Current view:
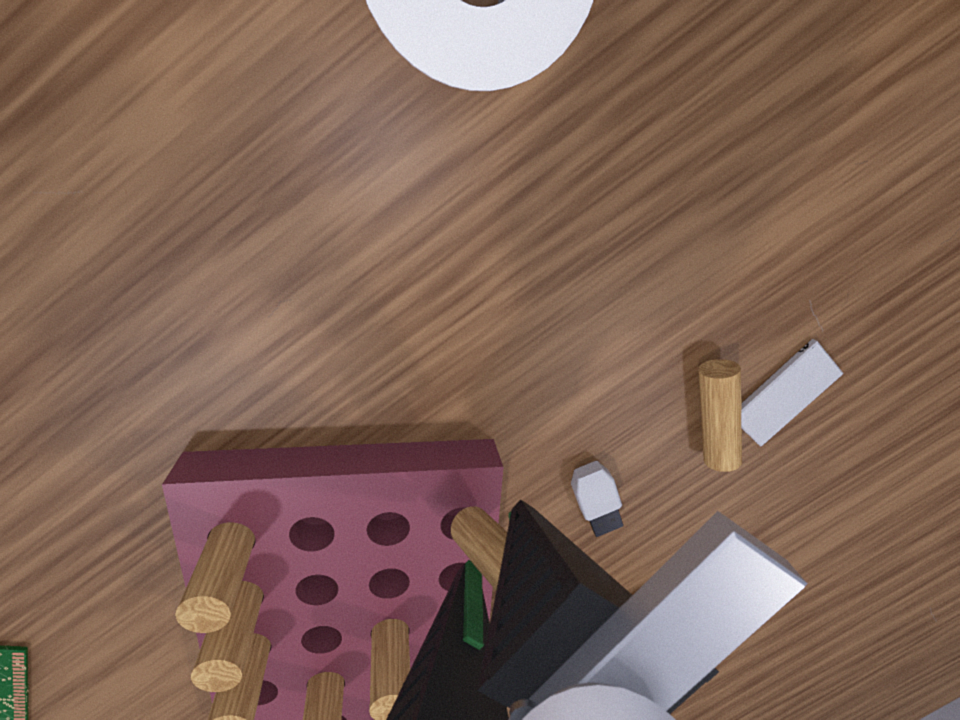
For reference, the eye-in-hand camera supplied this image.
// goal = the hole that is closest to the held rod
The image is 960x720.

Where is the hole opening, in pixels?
(461, 524)

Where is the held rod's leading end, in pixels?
(470, 526)

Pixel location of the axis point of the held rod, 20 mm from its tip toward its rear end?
(496, 553)

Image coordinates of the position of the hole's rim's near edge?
(457, 508)

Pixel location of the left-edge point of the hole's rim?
(440, 528)

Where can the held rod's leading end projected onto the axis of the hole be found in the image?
(463, 538)

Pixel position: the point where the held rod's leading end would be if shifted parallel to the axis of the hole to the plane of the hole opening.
(467, 512)

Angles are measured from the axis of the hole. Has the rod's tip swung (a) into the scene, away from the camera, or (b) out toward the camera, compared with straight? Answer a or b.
a

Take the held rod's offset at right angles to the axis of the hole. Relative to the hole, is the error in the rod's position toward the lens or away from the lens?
Toward the lens

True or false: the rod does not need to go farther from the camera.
False
